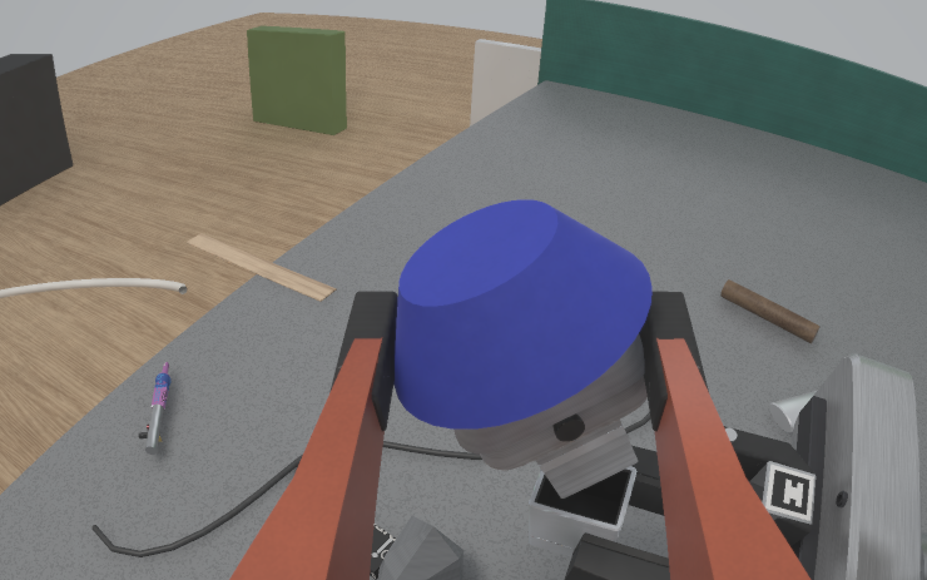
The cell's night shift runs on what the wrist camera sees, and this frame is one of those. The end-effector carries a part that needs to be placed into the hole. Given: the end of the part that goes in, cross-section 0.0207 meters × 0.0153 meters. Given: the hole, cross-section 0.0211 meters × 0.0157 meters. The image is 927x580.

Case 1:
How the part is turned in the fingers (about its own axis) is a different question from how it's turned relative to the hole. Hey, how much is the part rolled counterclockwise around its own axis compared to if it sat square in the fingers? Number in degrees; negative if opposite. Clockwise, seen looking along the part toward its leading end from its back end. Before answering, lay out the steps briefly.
Across its leading end, its midline runs from (555, 476) to (625, 442)
Square in the fingers, that would run from (553, 467) to (628, 450)
So it's rolled about 16° counterclockwise
So: +16

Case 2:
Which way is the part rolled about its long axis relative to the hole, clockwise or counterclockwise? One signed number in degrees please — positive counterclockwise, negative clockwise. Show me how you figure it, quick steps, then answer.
Across its leading end, its midline runs from (555, 476) to (625, 442)
Matched to the hole, that would run from (555, 456) to (627, 462)
So it's rolled about 36° counterclockwise
So: +36

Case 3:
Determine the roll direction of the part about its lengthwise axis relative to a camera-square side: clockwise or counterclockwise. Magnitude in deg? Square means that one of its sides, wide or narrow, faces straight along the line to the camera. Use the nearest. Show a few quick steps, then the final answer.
Across its leading end, its midline runs from (555, 476) to (625, 442)
Square to the camera, that would run from (556, 477) to (624, 440)
So it's rolled about 3° clockwise
So: clockwise, 3 deg

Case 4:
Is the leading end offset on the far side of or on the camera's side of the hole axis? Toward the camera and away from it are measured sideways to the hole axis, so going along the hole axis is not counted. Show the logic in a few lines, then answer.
Leading end at (590, 459), hole at (584, 486)
Gap along the axis ≈ 10.8 mm
Pushed straight in, it lands at (587, 478)
Its miss has a component of 8.8 px away from the camera
Scale that way ≈ 3.34 px/mm
Offset = 8.8 / 3.34 = 2.6 mm
So: far side

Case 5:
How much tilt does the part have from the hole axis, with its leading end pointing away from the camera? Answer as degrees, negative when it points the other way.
-2

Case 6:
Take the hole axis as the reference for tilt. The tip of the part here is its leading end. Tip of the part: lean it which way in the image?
Left

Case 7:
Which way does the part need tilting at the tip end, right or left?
Left

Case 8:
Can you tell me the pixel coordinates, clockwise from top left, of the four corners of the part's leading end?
(547, 455), (615, 422), (636, 463), (564, 498)

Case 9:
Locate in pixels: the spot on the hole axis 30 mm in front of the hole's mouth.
(594, 429)

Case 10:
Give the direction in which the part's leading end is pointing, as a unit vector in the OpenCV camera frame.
[0.36, 0.70, 0.62]

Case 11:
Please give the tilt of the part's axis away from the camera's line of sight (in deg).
36 deg
